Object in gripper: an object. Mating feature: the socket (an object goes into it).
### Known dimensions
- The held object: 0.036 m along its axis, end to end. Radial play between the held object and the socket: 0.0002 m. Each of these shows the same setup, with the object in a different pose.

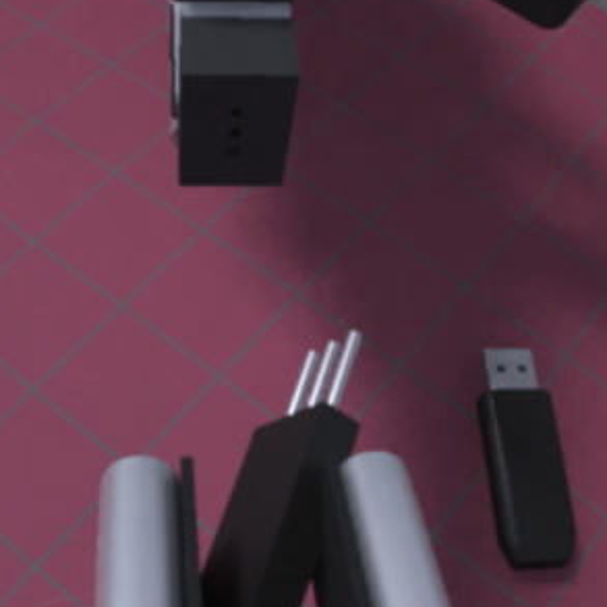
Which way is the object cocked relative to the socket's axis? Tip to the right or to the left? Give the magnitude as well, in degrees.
22° right
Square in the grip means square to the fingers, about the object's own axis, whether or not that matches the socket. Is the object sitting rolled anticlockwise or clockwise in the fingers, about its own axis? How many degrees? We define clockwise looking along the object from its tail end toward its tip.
29° clockwise
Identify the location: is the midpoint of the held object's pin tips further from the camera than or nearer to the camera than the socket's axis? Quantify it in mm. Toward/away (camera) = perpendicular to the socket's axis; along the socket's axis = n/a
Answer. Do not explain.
5 mm nearer

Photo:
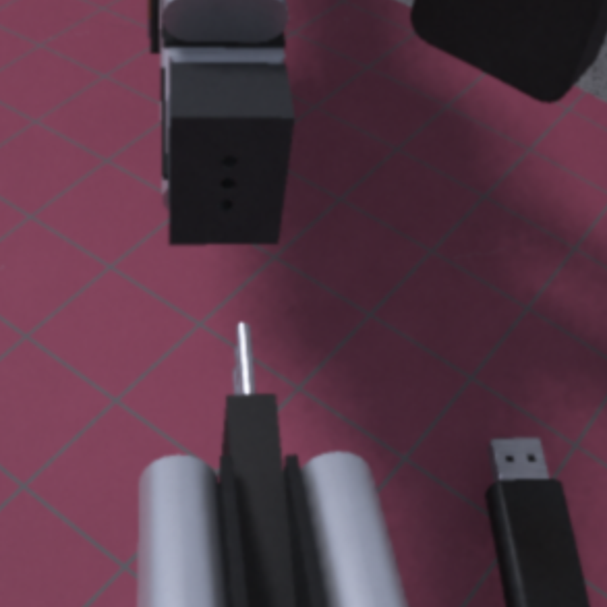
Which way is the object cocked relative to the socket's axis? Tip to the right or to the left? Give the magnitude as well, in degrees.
0°
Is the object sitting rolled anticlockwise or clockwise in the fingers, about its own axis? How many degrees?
0°
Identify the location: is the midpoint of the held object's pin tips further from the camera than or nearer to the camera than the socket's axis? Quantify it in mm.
0 mm

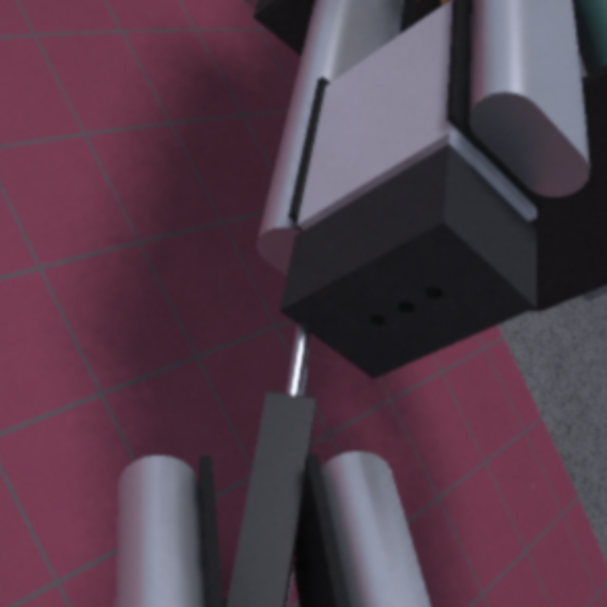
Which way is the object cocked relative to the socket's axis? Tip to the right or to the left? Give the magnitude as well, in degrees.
1° left
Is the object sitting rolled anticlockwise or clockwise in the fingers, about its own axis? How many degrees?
4° anticlockwise
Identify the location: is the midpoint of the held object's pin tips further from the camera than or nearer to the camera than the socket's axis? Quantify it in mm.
8 mm further

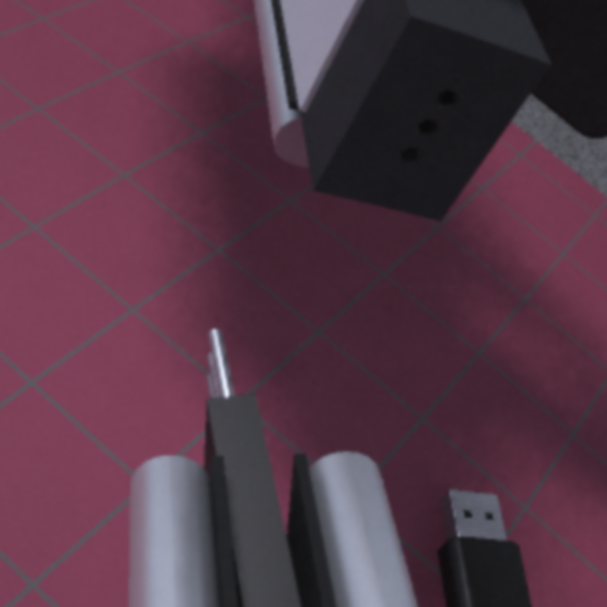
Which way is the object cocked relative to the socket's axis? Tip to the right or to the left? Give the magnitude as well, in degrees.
6° left
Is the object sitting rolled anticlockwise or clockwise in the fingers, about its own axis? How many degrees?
0°
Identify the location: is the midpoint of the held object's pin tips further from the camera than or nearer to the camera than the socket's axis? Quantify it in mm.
21 mm further

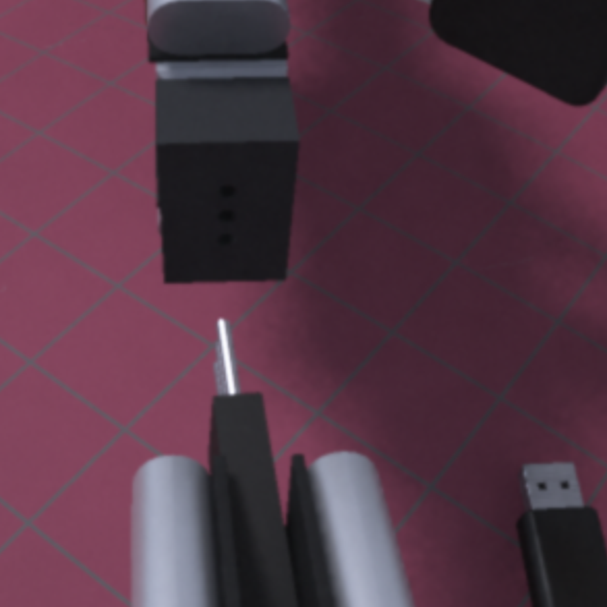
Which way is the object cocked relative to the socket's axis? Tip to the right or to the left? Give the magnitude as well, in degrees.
4° left
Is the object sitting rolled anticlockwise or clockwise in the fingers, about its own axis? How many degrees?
0°
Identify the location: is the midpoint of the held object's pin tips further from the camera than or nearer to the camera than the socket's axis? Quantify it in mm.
6 mm further

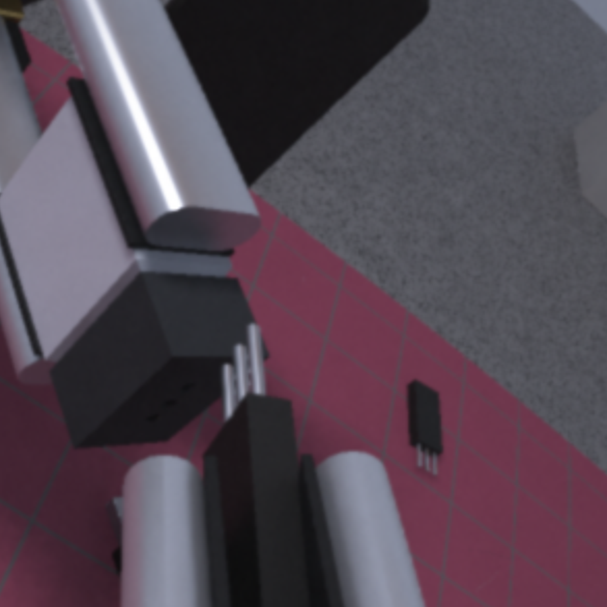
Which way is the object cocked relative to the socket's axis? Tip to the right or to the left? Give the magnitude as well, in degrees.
15° right
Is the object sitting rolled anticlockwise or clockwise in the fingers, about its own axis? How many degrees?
18° clockwise
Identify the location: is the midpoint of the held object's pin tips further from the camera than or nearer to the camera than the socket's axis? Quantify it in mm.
9 mm nearer

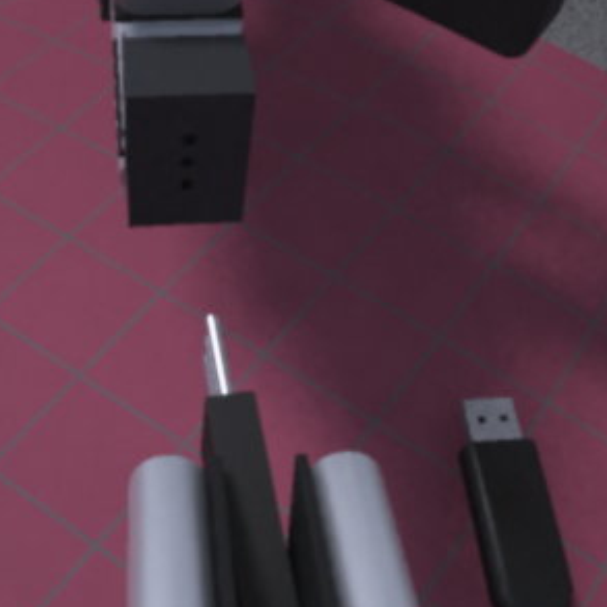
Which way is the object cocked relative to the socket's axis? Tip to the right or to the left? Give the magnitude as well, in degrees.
3° left
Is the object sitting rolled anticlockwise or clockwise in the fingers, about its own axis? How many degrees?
0°
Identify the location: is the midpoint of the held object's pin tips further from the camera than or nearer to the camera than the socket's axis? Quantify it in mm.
2 mm further

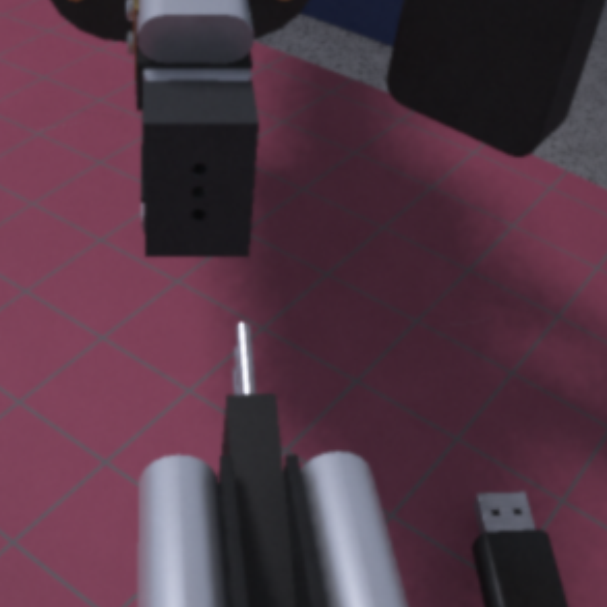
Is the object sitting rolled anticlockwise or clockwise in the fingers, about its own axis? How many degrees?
0°
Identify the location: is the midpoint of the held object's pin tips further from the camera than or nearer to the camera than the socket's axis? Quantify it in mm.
2 mm nearer
